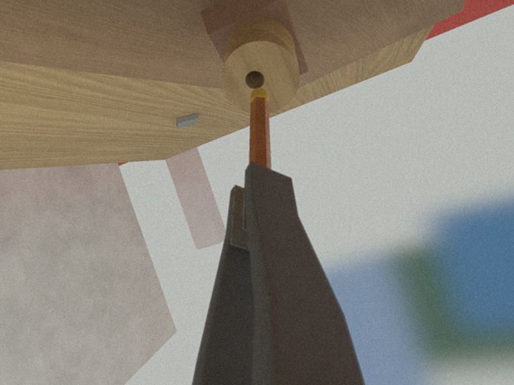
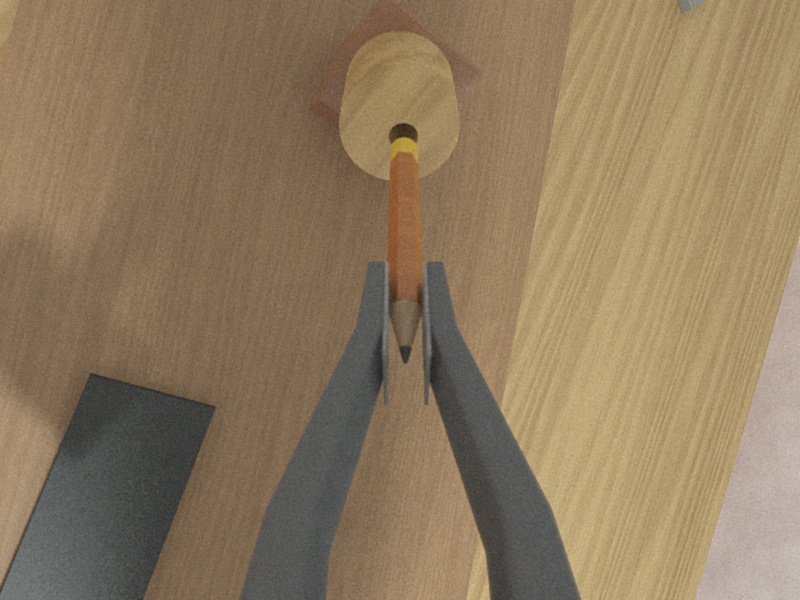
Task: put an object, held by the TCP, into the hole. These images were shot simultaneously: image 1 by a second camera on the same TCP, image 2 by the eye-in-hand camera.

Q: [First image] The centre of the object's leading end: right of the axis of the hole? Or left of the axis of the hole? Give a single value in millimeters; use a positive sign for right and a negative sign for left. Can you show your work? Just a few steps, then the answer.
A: Leading end at (259, 95), hole at (254, 80)
Gap along the axis ≈ 15.1 mm
Pushed straight in, it lands at (259, 82)
Its miss has a component of 4.5 px right
Scale that way ≈ 1.63 px/mm
Offset = 4.5 / 1.63 = 2.8 mm
=> 2.8
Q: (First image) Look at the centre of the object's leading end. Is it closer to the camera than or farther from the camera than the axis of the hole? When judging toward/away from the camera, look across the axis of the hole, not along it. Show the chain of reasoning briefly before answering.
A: The first image: leading end at (259, 95), hole at (254, 80)
The second image: leading end at (404, 148), hole at (403, 136)
Let g be the gap along the axis, d the offset away from the first image's camera, and s the offset to the right in the first image
s ≈ 2.7 mm
In the first image it looks 8.3 mm out along the axis: 0.45 g + 0.89 d - 0.01 s = 8.3
In the second image it looks 4.3 mm out along the axis: 0.47 g - 0.41 d - 0.78 s = 4.3
Solving: g = 15.1 mm, d = 1.7 mm
=> farther
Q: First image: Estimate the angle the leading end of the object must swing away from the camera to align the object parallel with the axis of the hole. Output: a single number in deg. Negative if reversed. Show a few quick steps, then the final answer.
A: If it were straight, the object would be seen about 29° from end-on
It's seen about 29° from end-on
Its back end leans 29 - 29 = 0°
=> 0
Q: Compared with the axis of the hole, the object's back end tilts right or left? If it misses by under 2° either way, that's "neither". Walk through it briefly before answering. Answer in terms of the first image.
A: Leading end at (259, 95)
50 mm back along its center line: (259, 147)
If it were straight, that would be at (259, 147)
The difference has a component of 0.0 px left
At about 2.07 px/mm, that's 0.0 / 2.07 = 0.0 mm
Its back end leans asin(0.0 / 50) = 0° that way
=> neither
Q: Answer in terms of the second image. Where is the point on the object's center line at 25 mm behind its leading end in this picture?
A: (404, 185)
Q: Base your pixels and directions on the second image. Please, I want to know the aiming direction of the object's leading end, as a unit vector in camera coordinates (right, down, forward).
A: [0.00, -0.71, 0.71]
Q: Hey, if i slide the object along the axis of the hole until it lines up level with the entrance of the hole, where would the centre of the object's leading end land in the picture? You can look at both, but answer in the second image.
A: (403, 129)
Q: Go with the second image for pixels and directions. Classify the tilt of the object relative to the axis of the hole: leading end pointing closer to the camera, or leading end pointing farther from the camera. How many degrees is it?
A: 0°
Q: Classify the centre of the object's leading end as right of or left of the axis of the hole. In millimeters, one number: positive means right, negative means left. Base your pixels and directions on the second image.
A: 0.2
